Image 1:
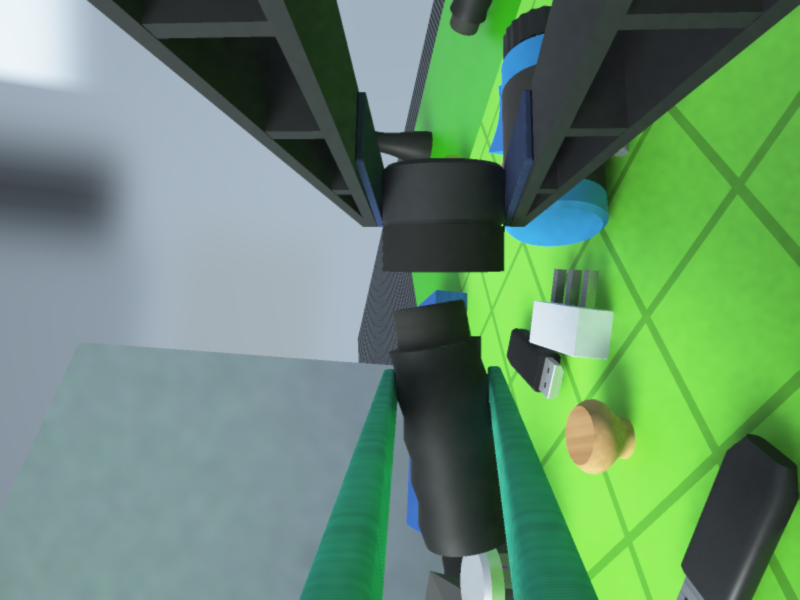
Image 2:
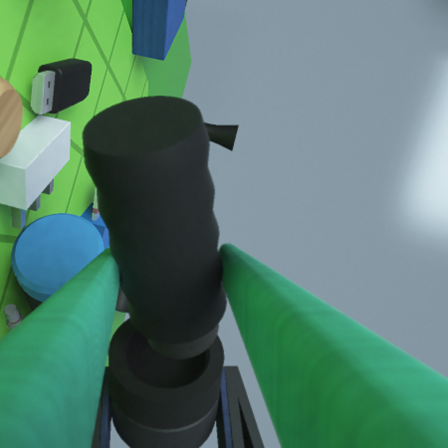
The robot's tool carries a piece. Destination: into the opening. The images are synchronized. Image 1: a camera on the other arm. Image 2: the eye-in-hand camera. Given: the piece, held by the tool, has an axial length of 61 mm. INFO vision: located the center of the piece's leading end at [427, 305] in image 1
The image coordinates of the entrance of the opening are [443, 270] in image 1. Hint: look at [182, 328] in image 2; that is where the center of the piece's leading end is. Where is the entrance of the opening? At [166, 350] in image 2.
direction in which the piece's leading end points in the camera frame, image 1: [-0.17, -0.98, 0.01]
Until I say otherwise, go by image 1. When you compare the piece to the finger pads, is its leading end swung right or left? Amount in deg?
left, 8°
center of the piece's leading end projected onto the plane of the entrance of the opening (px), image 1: [428, 270]
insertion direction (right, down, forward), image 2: [-0.02, 0.84, 0.54]
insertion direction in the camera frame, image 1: [0.00, -1.00, -0.06]
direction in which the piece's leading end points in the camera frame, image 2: [0.16, 0.79, 0.59]
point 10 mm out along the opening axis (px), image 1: [442, 309]
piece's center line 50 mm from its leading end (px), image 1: [460, 493]
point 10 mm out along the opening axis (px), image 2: [167, 325]
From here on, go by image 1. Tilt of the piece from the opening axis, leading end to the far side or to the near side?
far side
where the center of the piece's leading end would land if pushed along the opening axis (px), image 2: [180, 351]
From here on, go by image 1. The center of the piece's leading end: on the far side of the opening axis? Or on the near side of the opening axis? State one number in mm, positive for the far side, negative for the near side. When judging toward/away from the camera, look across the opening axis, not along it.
0
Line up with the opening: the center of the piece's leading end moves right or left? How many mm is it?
right, 4 mm
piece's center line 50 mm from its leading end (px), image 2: [151, 172]
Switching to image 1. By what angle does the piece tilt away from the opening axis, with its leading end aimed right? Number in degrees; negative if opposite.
-10
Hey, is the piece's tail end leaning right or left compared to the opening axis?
right
